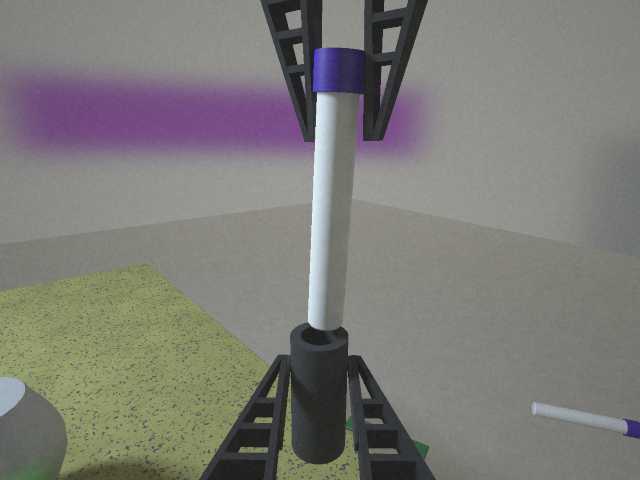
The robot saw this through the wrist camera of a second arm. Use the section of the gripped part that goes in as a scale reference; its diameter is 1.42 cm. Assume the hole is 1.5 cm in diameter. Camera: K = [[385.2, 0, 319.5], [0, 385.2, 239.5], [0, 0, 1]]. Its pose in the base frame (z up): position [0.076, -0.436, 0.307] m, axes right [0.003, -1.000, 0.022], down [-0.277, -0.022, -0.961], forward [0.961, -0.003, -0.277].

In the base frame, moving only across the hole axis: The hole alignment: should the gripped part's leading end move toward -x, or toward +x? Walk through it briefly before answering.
Move to the right ≈ -2.3 mm, along [-0.01, -1.00, 0.01]
Move away from the viewer ≈ -4.0 mm, along [1.00, -0.01, 0.00]
x: -2.3 × -0.01 + -4.0 × 1.0 = -4.0 mm
So: -x

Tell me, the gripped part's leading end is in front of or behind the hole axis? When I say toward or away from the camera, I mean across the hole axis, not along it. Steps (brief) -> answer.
Leading end at (325, 322), hole at (319, 335)
Gap along the axis ≈ 3.4 mm
Pushed straight in, it lands at (325, 330)
Its miss has a component of 5.0 px away from the viewer
Scale that way ≈ 1.26 px/mm
Offset = 5.0 / 1.26 = 4.0 mm
So: behind

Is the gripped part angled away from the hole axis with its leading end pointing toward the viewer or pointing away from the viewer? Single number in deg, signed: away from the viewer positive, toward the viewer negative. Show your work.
If it were straight, the gripped part would be seen about 62° from end-on
It's seen about 59° from end-on
Its back end leans 62 - 59 = 3° toward the viewer, so its leading end points away from the viewer
So: 3

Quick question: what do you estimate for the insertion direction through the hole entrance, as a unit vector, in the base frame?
[0.00, -0.01, -1.00]

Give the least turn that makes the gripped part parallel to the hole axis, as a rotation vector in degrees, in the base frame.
[-2, 3, 0]

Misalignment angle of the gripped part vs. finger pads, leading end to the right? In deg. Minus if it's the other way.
-5

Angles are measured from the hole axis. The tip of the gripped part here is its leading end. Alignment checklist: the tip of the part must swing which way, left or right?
right

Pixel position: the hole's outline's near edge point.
(319, 345)

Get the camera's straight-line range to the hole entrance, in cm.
15.8 cm

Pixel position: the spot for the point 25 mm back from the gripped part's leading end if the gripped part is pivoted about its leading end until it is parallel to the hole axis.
(326, 264)
